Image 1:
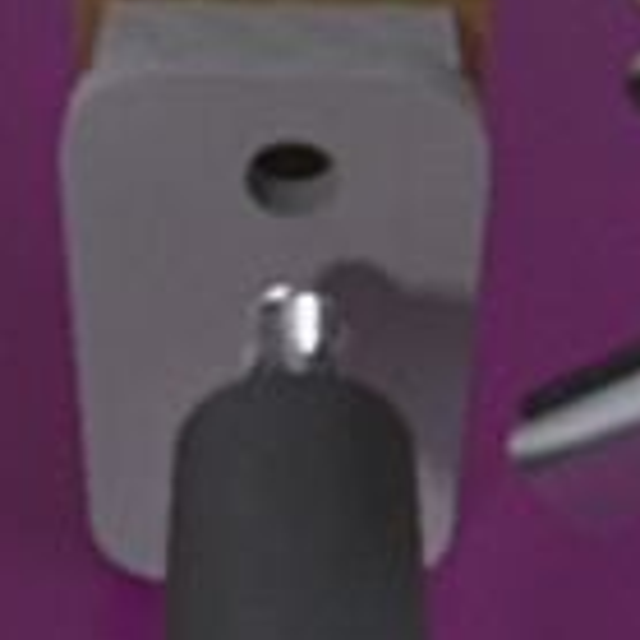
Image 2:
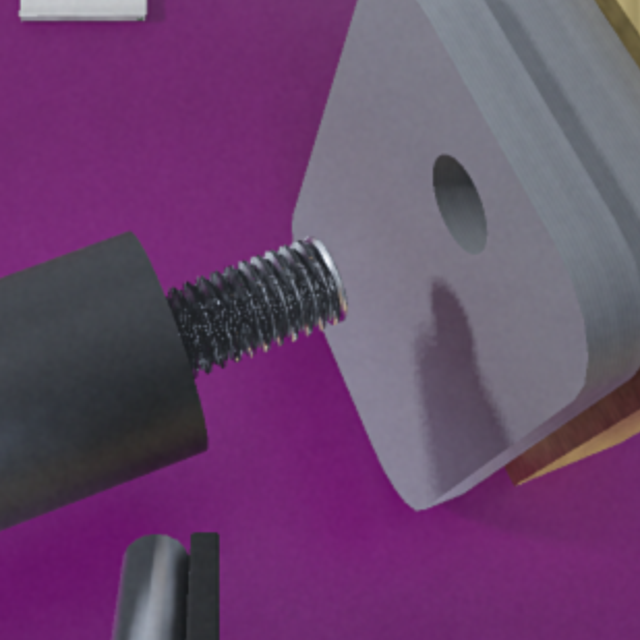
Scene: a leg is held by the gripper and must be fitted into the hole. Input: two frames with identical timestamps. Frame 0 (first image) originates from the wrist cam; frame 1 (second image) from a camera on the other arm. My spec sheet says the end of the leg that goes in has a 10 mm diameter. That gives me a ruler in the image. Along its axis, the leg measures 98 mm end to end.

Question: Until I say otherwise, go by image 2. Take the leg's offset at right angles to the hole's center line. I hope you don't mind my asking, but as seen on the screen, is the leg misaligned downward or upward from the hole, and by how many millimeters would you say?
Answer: Downward, 2.9 mm
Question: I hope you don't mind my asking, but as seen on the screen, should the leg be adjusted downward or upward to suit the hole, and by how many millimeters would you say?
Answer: Upward, 2.9 mm
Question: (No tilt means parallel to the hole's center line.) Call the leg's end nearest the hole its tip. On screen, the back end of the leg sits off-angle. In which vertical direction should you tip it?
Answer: Up
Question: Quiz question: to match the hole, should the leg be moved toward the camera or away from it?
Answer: Toward it
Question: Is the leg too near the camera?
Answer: No
